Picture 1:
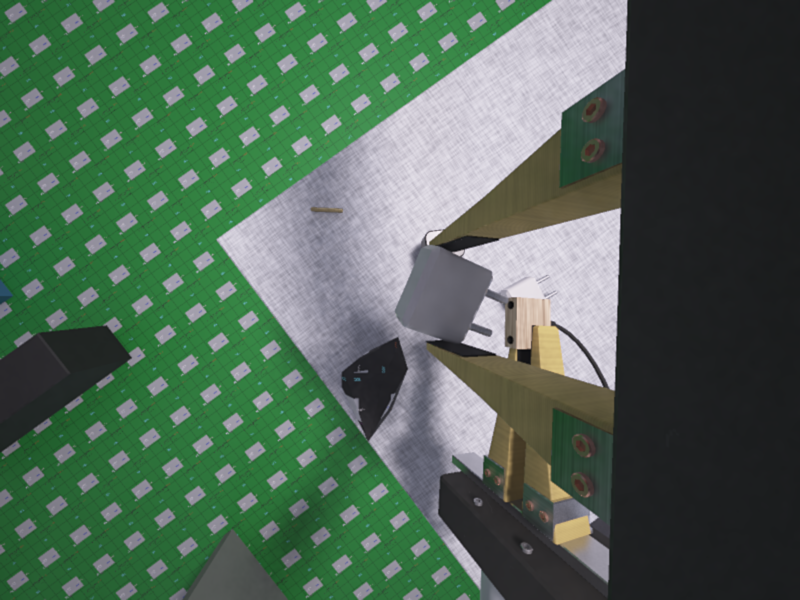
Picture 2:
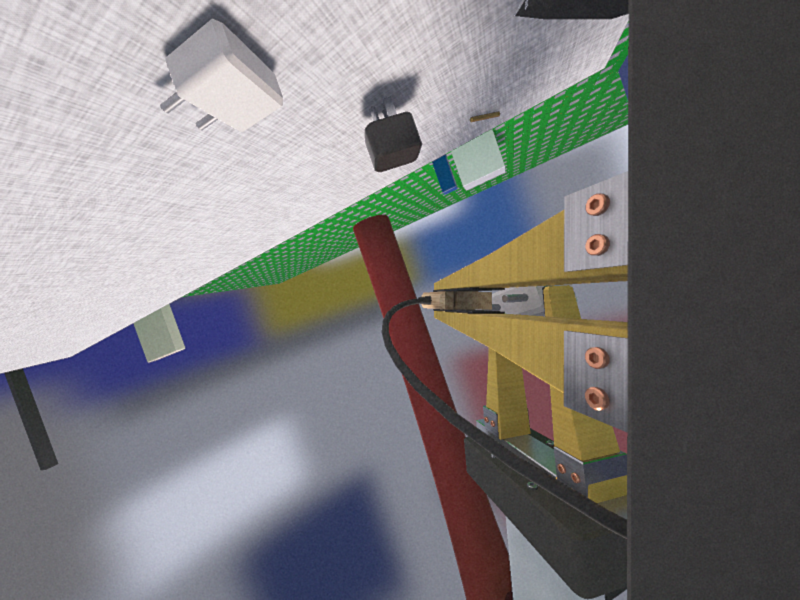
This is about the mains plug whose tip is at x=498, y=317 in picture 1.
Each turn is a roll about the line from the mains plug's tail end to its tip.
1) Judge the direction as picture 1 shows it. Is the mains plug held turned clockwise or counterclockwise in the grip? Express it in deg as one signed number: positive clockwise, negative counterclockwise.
14
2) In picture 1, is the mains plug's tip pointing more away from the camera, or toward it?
away
